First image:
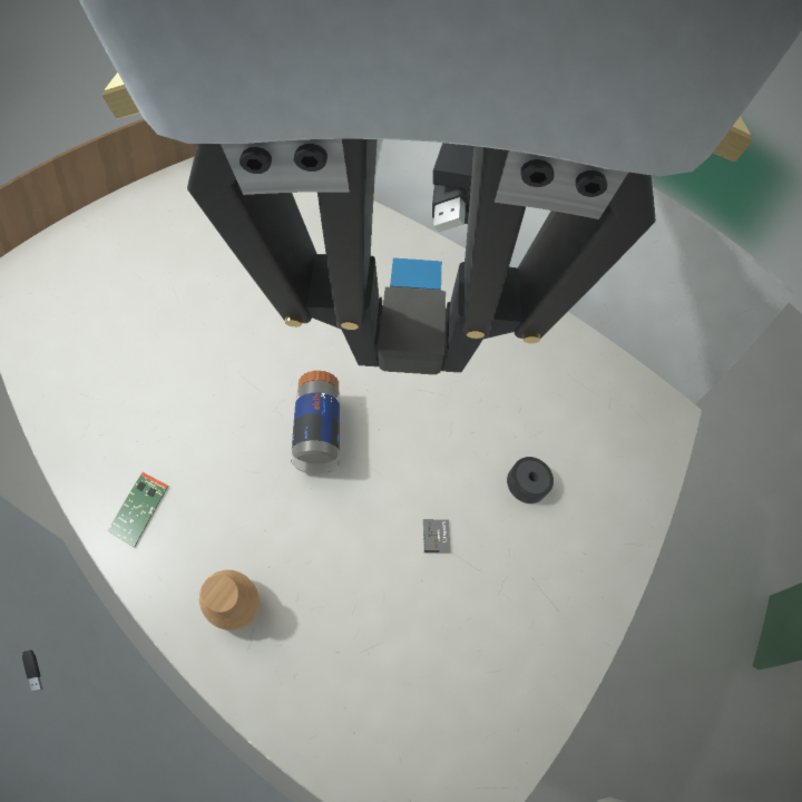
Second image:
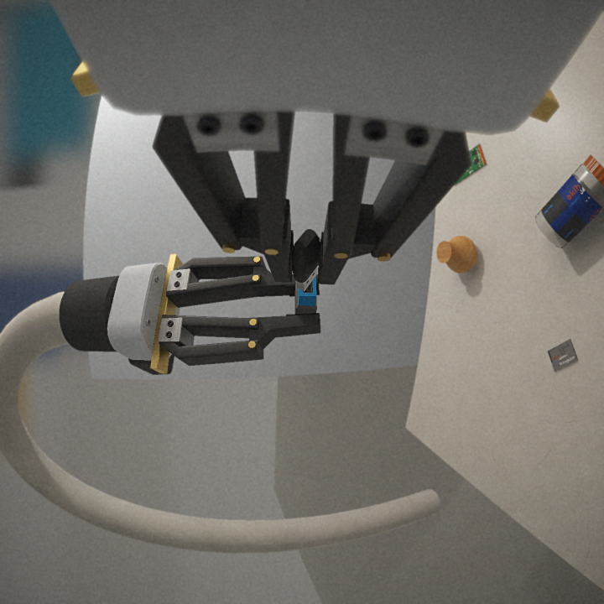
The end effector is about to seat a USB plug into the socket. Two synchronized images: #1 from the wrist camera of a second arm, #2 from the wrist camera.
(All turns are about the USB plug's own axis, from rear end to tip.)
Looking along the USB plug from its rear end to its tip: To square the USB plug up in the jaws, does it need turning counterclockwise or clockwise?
Counterclockwise
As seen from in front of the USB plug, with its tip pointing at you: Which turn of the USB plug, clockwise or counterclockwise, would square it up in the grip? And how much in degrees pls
32° clockwise
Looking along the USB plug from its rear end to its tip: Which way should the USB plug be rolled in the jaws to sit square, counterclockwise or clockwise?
Counterclockwise
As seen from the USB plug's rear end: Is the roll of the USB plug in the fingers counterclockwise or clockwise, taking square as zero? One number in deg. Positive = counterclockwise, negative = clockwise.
-32
